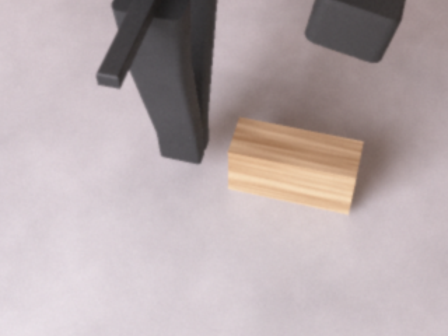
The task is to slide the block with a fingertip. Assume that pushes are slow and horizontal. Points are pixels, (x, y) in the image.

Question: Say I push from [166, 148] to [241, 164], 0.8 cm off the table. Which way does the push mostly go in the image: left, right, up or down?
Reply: right

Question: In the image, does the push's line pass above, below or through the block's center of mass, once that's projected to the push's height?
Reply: Through it

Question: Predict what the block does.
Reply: It slides along with almost no turn.
